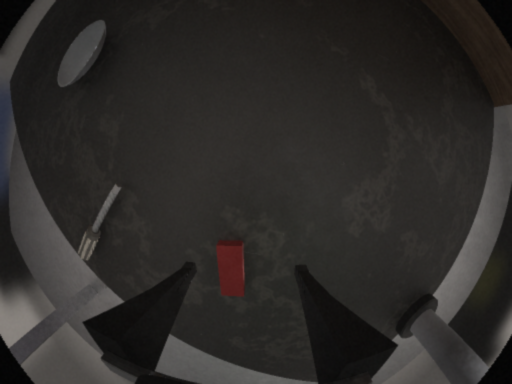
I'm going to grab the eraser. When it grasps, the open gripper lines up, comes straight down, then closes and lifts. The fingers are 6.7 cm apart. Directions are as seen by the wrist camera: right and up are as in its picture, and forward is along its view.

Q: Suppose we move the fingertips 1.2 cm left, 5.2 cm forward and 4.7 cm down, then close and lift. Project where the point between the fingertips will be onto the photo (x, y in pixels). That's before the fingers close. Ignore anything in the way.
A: (236, 289)

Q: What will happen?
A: It's held firmly, and lifts cleanly.
